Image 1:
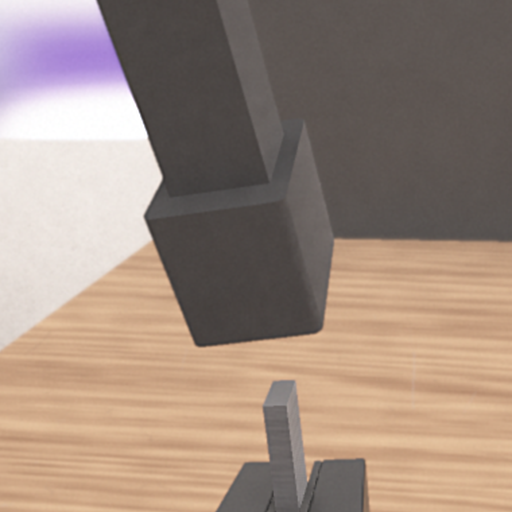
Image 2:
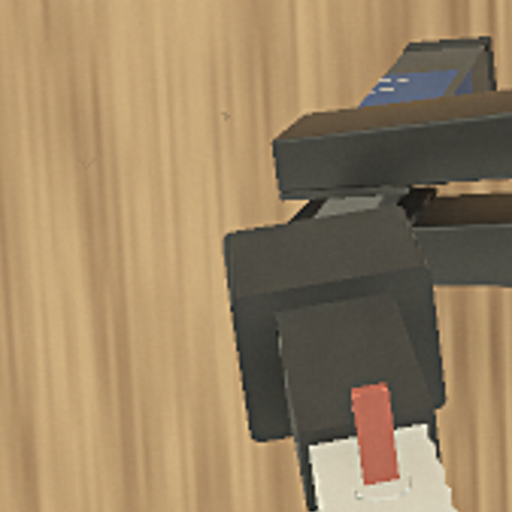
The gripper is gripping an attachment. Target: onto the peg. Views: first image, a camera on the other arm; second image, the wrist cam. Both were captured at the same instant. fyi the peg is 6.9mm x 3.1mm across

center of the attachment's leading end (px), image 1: (269, 290)
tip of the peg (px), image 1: (279, 392)
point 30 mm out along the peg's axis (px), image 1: (251, 162)
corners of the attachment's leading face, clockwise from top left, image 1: (225, 253), (335, 238), (323, 335), (192, 350)
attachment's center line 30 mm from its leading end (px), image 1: (194, 54)
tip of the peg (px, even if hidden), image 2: (330, 249)
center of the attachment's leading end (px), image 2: (322, 284)
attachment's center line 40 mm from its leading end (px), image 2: (371, 469)
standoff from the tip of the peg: 14.8 mm
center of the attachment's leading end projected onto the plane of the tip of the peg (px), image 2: (351, 240)
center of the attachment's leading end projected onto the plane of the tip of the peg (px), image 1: (283, 401)

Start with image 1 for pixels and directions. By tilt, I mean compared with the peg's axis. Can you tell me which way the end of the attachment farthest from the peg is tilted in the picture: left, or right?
Left

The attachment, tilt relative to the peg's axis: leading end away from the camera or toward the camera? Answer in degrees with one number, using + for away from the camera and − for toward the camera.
16

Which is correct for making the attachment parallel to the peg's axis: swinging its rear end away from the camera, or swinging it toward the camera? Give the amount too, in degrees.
away, 16°

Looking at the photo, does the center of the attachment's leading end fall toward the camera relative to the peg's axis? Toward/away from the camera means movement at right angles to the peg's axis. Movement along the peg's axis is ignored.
yes

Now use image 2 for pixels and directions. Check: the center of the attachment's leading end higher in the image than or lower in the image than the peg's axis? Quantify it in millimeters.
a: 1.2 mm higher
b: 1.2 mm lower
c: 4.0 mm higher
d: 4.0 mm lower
a

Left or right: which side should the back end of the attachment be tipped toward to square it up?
Left

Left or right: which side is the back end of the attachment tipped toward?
Right
